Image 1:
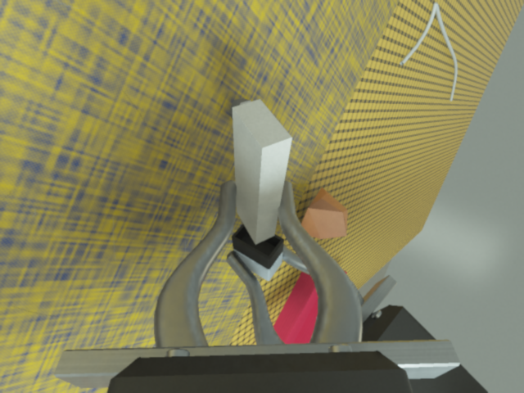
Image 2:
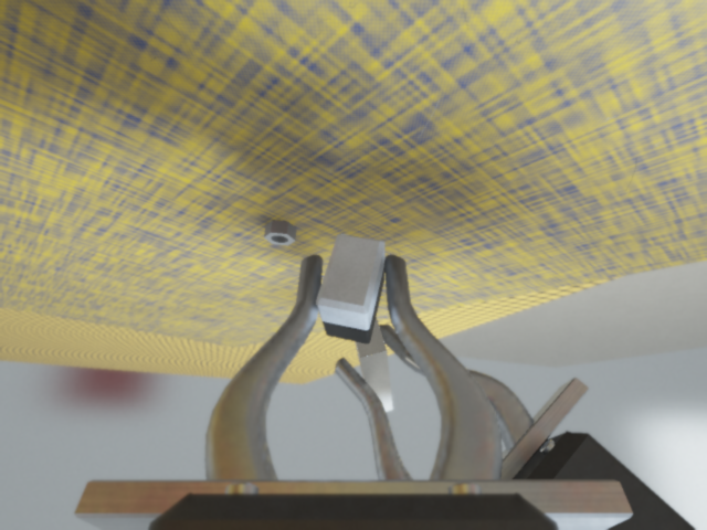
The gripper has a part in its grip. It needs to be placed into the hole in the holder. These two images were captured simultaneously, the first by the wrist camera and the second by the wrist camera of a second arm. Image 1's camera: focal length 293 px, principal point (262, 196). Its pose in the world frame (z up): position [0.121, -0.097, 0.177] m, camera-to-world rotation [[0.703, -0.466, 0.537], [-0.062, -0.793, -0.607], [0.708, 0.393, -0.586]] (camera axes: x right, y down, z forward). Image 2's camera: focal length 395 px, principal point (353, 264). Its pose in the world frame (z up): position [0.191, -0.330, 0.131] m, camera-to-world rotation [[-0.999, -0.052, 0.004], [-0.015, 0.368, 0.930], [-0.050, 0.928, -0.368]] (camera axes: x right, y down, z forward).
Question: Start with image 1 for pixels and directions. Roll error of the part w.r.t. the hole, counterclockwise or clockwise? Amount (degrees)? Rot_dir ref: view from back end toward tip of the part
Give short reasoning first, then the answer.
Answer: Across its tip, its midline runs from (245, 227) to (264, 219)
Matched to the hole, that would run from (249, 230) to (260, 216)
So it's rolled about 27° clockwise
Answer: clockwise, 27 deg
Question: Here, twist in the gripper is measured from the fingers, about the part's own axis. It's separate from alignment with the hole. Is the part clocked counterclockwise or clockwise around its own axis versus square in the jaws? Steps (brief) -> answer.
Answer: Across its tip, its midline runs from (245, 227) to (264, 219)
Square in the fingers, that would run from (244, 223) to (265, 223)
So it's rolled about 27° counterclockwise
Answer: counterclockwise
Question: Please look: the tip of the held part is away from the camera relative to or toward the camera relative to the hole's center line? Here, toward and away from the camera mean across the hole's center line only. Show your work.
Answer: Image 1: tip at (255, 223), hole at (257, 238)
Image 2: tip at (366, 330), hole at (356, 306)
Let g be the gap along the axis, d the offset away from image 1's camera, and s the offset to the right in image 1
s ≈ -1.1 mm
In image 1 it looks 6.8 mm out along the axis: 0.57 g + 0.82 d + 0.01 s = 6.8
In image 2 it looks 9.2 mm out along the axis: 0.43 g - 0.74 d + 0.52 s = 9.2
Solving: g = 16.9 mm, d = -3.4 mm
Answer: toward
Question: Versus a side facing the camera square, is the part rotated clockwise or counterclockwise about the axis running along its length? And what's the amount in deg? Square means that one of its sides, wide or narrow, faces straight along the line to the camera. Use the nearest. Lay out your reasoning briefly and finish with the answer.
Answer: Across its tip, its midline runs from (245, 227) to (264, 219)
Square to the camera, that would run from (244, 222) to (265, 223)
So it's rolled about 31° counterclockwise
Answer: counterclockwise, 31 deg
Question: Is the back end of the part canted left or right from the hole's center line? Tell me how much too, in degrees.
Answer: right, 2 deg
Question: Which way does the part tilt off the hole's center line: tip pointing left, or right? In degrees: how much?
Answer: left, 2 deg
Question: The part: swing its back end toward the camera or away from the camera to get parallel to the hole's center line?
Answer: away
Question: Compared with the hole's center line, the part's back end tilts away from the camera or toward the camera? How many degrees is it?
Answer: toward, 8 deg
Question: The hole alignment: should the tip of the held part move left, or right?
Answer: right
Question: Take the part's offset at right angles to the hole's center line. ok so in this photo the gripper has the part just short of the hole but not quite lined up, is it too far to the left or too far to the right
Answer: too far to the left
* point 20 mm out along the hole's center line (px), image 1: (257, 213)
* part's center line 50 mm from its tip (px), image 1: (259, 146)
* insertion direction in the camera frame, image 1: [0.00, 0.68, 0.74]
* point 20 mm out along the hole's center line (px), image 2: (358, 329)
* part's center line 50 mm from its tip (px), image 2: (375, 384)
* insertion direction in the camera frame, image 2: [-0.06, -0.52, -0.85]
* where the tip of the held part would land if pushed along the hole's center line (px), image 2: (365, 310)
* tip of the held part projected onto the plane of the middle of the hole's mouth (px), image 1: (255, 243)
